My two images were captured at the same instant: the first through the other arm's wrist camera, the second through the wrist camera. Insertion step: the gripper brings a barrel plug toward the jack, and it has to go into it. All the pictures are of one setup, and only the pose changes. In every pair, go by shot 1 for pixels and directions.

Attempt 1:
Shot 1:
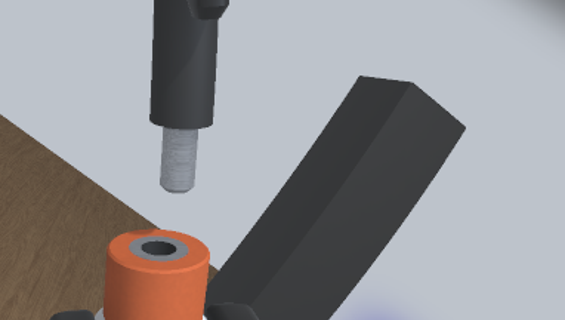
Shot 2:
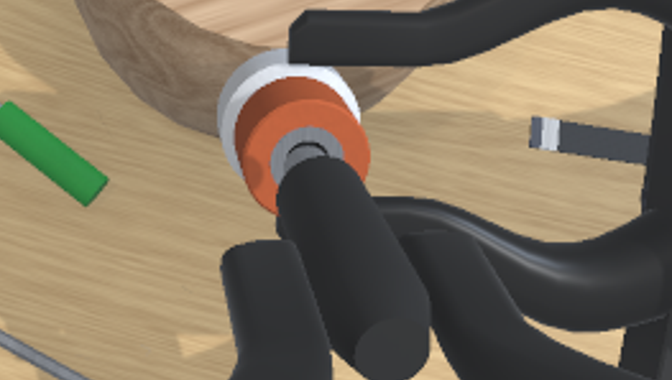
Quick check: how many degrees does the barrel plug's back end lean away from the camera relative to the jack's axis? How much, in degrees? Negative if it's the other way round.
0
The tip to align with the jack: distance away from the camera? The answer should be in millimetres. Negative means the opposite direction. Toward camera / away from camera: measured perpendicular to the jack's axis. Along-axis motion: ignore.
-2.5
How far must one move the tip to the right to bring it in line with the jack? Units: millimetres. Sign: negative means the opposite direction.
-2.1
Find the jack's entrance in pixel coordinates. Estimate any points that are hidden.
x=158, y=248

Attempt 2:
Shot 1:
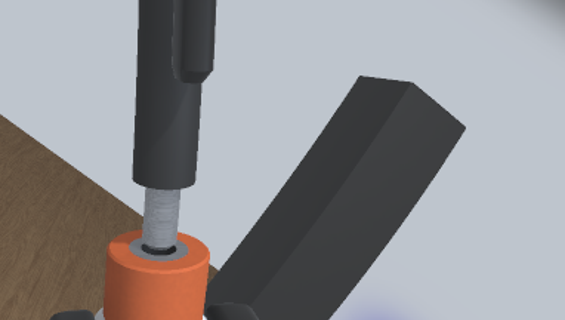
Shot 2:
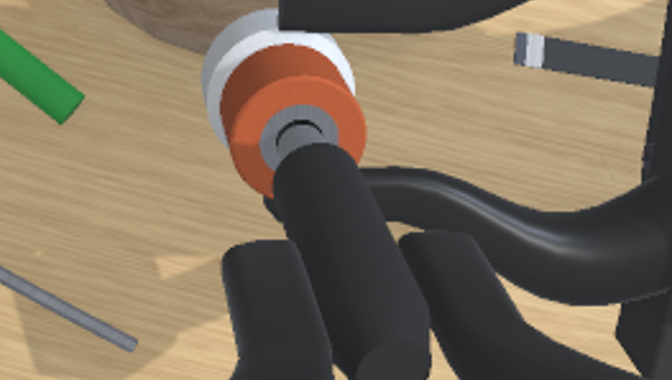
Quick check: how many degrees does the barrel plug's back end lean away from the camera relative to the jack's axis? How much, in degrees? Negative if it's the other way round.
0
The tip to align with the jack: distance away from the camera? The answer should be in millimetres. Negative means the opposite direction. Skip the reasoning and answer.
-0.1
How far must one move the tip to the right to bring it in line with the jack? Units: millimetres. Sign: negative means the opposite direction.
0.0
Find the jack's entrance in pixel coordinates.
x=158, y=248

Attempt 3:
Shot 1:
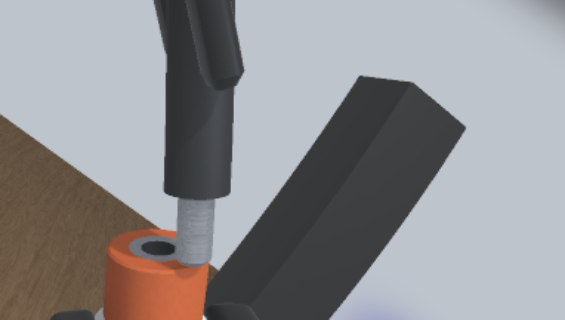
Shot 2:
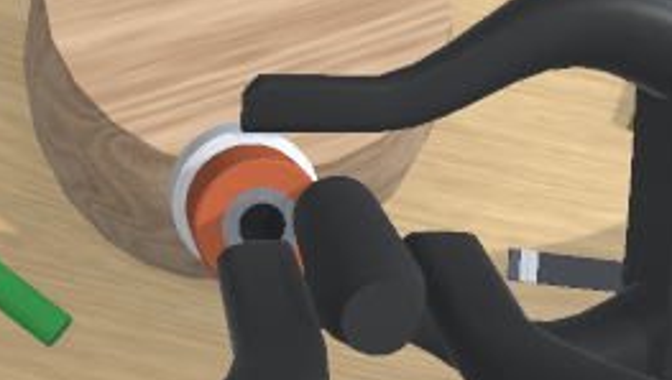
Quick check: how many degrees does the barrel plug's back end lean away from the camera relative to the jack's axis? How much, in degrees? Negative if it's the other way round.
6
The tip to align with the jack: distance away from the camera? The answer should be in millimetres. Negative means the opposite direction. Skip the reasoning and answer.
6.3
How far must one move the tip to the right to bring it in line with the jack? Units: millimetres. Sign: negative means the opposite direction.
-5.5
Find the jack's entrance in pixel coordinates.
x=158, y=248

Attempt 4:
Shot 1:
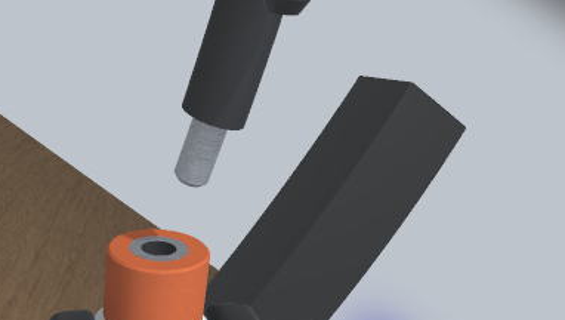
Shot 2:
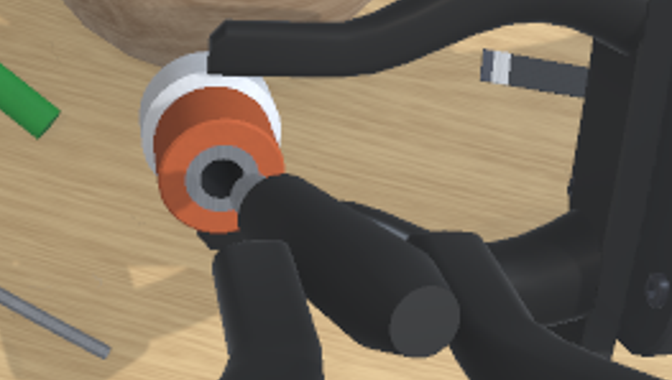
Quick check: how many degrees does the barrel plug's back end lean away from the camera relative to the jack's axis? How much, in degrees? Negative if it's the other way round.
-6
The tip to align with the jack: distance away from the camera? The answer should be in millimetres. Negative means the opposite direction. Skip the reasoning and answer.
0.9
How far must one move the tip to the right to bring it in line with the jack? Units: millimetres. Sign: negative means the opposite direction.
-3.9
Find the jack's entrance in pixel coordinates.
x=158, y=248
